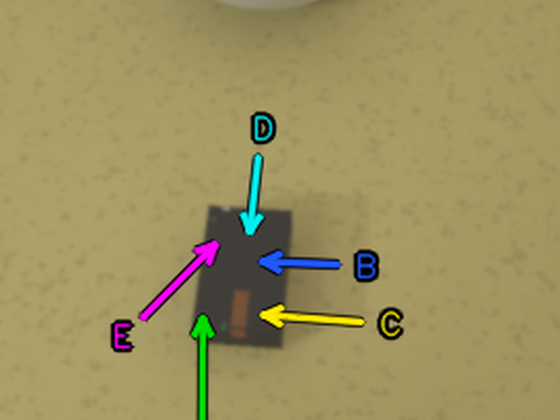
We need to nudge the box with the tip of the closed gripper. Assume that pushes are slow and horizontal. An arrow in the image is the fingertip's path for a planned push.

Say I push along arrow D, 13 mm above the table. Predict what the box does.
It slides along with almost no turn.

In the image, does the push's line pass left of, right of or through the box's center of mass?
Through it

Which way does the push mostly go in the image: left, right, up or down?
down

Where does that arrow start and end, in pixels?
From (258, 157) to (249, 231)
